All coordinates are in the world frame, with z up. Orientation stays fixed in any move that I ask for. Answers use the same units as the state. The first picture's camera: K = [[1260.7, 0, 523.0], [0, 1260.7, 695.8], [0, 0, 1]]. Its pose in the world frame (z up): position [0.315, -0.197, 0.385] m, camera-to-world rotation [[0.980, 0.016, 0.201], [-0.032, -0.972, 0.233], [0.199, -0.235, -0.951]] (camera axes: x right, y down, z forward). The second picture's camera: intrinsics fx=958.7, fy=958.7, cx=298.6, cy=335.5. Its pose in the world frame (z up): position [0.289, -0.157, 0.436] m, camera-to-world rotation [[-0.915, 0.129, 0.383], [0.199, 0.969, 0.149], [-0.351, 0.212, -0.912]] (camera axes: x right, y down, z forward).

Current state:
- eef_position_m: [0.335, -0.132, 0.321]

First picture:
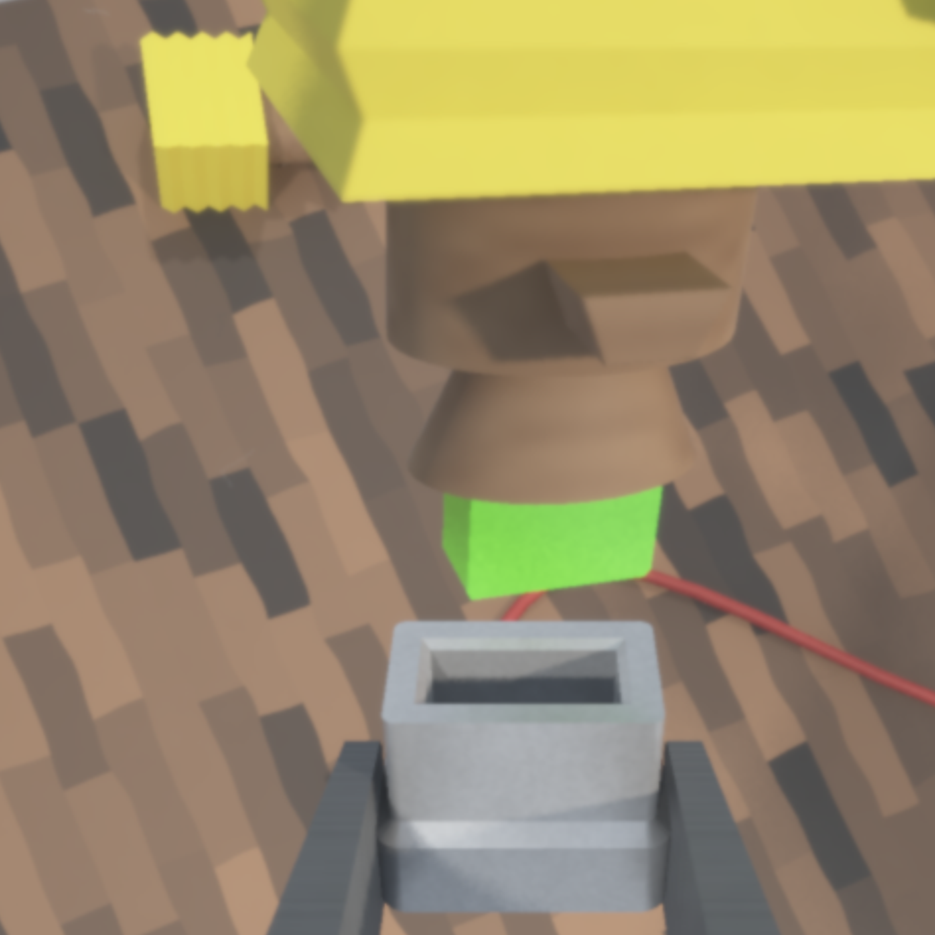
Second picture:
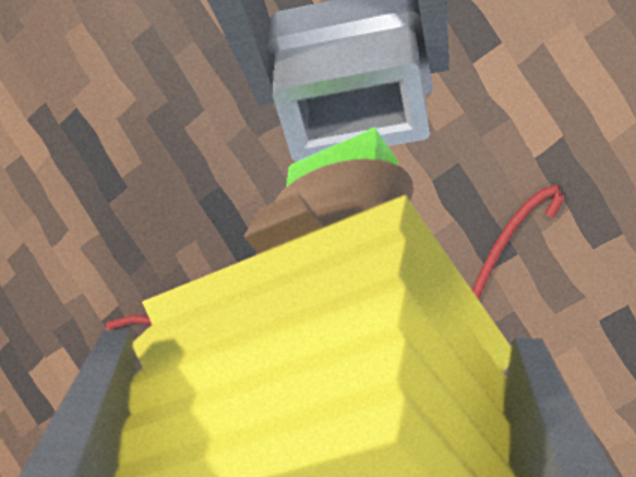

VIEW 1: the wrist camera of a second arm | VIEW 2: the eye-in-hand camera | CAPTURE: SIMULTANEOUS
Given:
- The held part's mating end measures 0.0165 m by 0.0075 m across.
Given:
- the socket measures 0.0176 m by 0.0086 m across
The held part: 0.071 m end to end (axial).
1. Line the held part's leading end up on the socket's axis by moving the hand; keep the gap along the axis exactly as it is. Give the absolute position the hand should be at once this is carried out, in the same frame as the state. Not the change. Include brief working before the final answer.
Now at [0.335, -0.132, 0.321]
Move by [-0.002, -0.001, 0.000]
x: 0.335 - 0.002 = 0.333
y: -0.132 - 0.001 = -0.133
z: 0.321 + 0.000 = 0.321
Answer: [0.333, -0.133, 0.321]
